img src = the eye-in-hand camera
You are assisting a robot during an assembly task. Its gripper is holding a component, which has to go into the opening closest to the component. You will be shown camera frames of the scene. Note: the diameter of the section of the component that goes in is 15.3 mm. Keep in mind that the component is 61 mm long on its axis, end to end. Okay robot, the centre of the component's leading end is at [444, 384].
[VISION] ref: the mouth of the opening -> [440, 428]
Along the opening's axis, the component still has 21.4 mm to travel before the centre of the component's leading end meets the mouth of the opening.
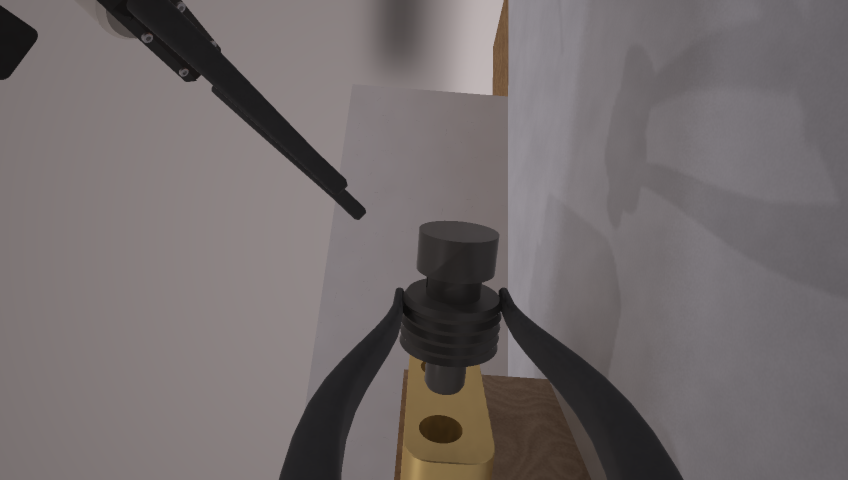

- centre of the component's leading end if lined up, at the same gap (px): [445, 381]
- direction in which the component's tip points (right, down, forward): [-0.08, 0.96, 0.28]
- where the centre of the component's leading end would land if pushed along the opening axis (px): [439, 432]
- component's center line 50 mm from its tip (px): [456, 260]
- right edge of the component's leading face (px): [461, 386]

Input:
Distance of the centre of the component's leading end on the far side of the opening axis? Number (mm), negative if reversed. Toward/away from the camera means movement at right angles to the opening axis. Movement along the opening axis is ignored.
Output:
-2.6

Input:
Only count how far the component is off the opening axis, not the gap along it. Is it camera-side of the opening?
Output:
Yes.
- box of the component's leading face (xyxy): [426, 375, 461, 395]
